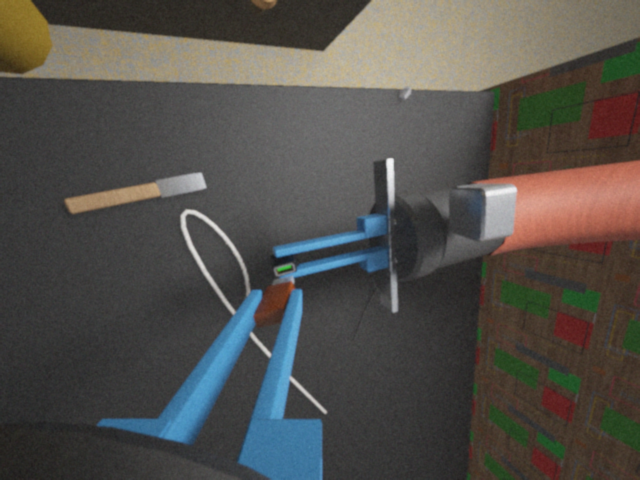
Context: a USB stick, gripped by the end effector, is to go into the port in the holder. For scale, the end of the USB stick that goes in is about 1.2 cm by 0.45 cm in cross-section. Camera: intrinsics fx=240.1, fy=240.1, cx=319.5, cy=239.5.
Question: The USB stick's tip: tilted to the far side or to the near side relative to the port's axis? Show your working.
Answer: If it were straight, the USB stick would be seen about 25° from end-on
It's seen about 24° from end-on
Its rear end leans 25 - 24 = 1° to the near side, so its tip points to the far side
Final answer: far side
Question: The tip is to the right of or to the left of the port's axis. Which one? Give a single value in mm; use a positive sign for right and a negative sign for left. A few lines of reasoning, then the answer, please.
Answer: Tip at (284, 280), port at (284, 269)
Gap along the axis ≈ 18.2 mm
Pushed straight in, it lands at (284, 269)
Its miss has a component of 0.0 px left
Scale that way ≈ 1.42 px/mm
Offset = 0.0 / 1.42 = 0.0 mm
Final answer: 0.0
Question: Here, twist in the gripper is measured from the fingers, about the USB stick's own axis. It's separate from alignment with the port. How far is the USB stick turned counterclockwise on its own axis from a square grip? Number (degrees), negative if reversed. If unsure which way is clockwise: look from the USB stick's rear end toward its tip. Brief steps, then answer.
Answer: Across its tip, its midline runs from (275, 282) to (293, 278)
Square in the fingers, that would run from (275, 280) to (293, 280)
So it's rolled about 14° counterclockwise
Final answer: 14
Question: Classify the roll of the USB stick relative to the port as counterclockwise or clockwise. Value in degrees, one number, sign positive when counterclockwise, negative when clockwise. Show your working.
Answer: Across its tip, its midline runs from (275, 282) to (293, 278)
Matched to the port, that would run from (275, 282) to (293, 278)
So it's rolled about 0°
Final answer: 0
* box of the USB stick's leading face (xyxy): [274, 275, 294, 286]
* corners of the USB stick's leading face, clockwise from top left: (274, 279), (292, 275), (294, 281), (276, 286)
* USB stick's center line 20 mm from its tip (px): (279, 294)
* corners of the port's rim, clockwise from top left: (275, 269), (292, 264), (294, 270), (277, 275)
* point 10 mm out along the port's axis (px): (284, 275)
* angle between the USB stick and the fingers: 2°
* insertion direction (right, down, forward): [-0.13, -0.27, 0.95]
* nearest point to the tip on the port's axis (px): (284, 280)
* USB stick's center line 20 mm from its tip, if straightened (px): (284, 296)
